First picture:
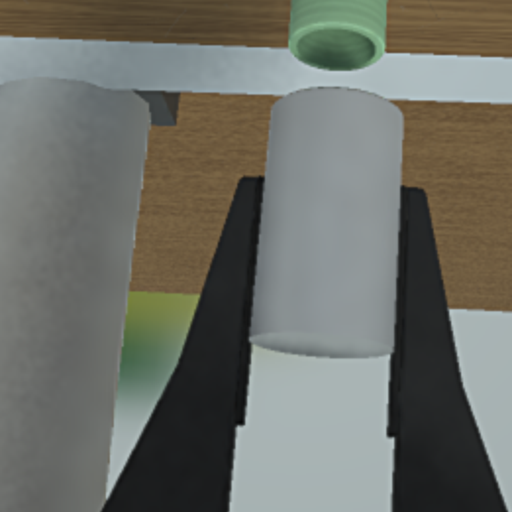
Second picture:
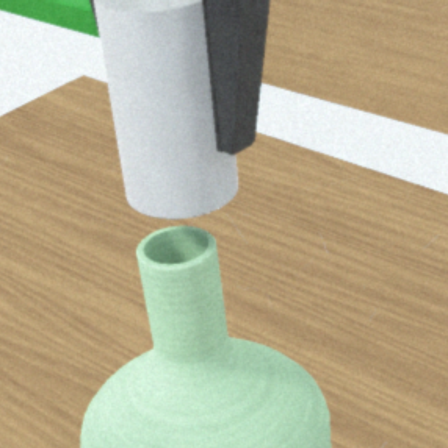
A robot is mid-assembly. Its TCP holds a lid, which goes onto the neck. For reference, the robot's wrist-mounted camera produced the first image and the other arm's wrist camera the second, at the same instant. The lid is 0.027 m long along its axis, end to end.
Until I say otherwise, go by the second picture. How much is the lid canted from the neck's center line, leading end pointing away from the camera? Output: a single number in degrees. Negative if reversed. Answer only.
0

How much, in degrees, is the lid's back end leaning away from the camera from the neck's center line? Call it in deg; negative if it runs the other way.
0

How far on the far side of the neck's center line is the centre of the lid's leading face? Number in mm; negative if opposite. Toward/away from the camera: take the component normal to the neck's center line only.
2.4

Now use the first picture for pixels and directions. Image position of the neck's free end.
(336, 49)

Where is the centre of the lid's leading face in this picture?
(337, 114)

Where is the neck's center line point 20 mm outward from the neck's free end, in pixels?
(326, 209)

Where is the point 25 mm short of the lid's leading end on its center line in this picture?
(322, 323)

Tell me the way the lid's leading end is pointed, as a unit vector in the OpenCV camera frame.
[0.08, -0.94, 0.32]

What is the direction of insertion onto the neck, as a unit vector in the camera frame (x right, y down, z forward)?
[0.07, -0.94, 0.34]

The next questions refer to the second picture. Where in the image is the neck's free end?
(176, 246)

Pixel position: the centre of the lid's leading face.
(182, 191)

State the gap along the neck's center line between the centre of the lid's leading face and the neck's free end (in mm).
7.0 mm

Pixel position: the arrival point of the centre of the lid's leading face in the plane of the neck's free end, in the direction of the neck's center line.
(189, 235)

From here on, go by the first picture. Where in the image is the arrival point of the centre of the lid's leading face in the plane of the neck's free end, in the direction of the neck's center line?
(340, 62)

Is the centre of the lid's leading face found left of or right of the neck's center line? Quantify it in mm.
Right, 0.6 mm
